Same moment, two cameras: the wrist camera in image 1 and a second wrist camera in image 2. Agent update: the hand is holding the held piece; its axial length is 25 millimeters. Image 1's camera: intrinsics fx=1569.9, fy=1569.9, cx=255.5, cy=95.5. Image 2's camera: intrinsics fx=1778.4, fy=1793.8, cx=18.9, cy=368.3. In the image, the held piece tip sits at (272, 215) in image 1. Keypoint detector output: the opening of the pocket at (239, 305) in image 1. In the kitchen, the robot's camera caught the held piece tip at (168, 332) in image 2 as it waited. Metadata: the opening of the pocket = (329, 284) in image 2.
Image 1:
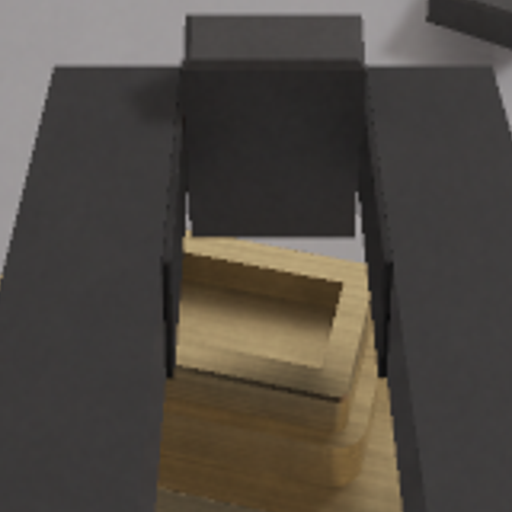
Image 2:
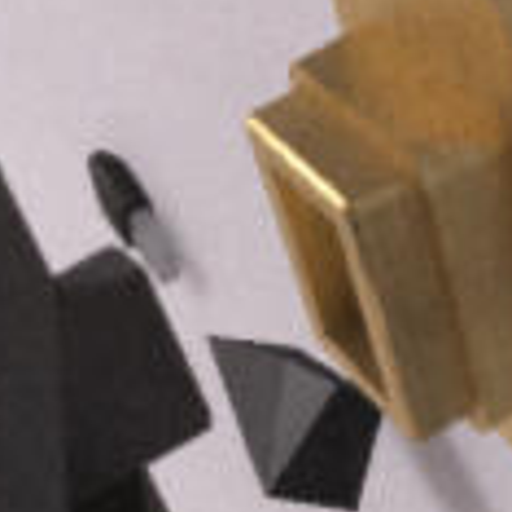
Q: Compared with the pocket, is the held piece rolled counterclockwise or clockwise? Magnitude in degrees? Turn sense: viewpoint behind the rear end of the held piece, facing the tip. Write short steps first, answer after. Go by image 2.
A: Across its tip, its midline runs from (134, 259) to (200, 402)
Matched to the pocket, that would run from (142, 267) to (192, 393)
So it's rolled about 14° counterclockwise
Answer: Counterclockwise, 14 deg

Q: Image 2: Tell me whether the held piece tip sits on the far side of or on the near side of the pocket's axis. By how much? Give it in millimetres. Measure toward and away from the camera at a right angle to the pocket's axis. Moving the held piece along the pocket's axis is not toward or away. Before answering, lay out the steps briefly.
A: Image 2: tip at (168, 332), pocket at (329, 284)
Image 1: tip at (272, 215), pocket at (239, 305)
Let g be the gap along the axis, d the offset away from image 2's camera, and s the offset downward in image 2
s ≈ -3.3 mm
In image 2 it looks 14.0 mm out along the axis: 0.97 g + 0.24 d = 14.0
In image 1 it looks 9.3 mm out along the axis: 0.61 g + 0.71 d - 0.35 s = 9.3
Solving: g = 14.7 mm, d = -1.2 mm
Answer: Near side, 1.2 mm
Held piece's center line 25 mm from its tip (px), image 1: (274, 38)
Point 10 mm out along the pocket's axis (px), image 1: (238, 247)
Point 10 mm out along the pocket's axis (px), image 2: (232, 340)
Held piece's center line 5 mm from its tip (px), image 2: (118, 361)
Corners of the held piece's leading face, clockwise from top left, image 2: (122, 249), (145, 269), (213, 415), (188, 390)
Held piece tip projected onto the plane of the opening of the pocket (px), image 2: (314, 249)
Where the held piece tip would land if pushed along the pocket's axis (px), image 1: (271, 302)
